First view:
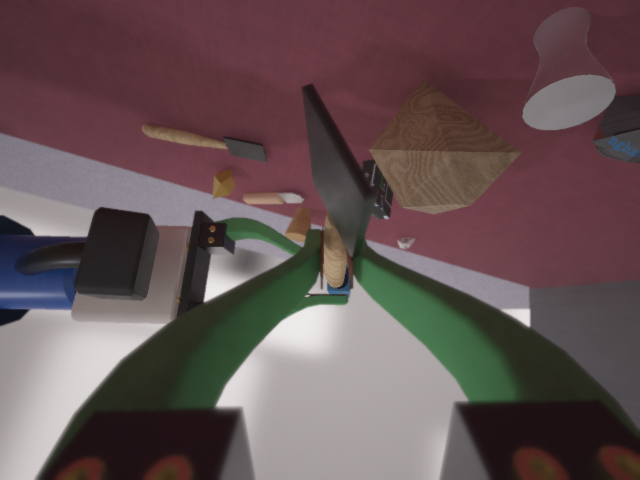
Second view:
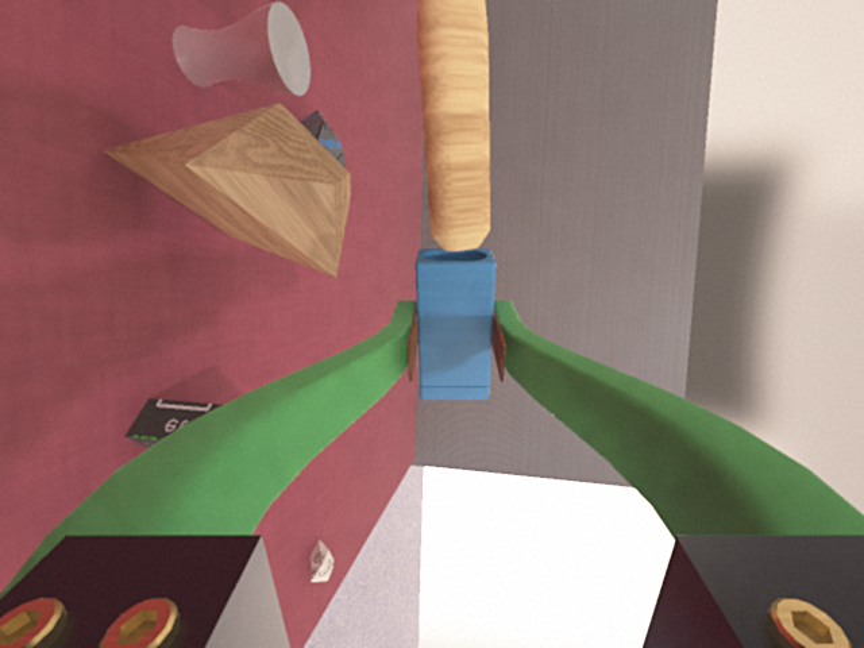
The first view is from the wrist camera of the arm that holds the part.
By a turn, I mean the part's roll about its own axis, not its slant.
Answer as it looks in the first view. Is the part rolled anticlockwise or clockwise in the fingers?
anticlockwise

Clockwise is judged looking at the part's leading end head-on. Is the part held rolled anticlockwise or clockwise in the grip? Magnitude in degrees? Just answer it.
24 degrees clockwise

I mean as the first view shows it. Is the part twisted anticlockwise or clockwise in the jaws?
anticlockwise
